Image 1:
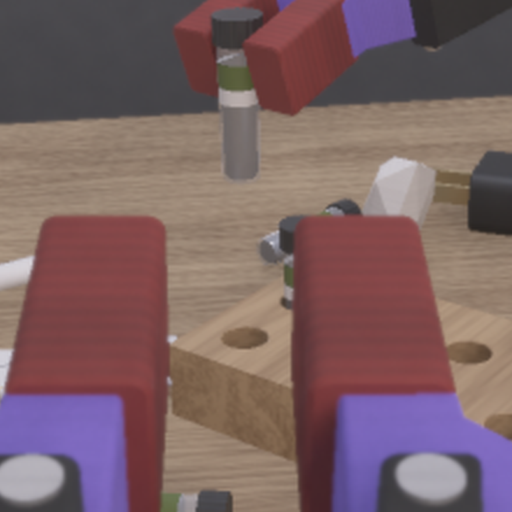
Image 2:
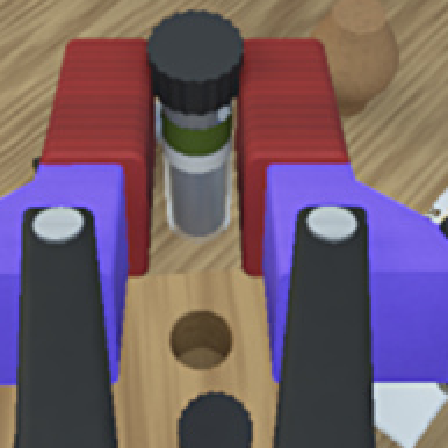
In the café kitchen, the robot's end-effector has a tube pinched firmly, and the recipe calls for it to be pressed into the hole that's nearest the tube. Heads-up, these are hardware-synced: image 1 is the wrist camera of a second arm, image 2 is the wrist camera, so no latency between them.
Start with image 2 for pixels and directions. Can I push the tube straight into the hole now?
Yes. It's lined up and straight, so slide it straight in.
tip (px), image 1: (241, 177)
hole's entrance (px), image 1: (244, 337)
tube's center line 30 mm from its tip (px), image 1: (238, 55)
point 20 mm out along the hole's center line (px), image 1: (242, 265)
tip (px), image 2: (199, 219)
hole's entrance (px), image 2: (201, 338)
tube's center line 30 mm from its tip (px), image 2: (196, 94)
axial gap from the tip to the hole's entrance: 43.0 mm
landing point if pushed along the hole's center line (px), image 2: (199, 340)
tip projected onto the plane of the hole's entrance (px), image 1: (247, 337)
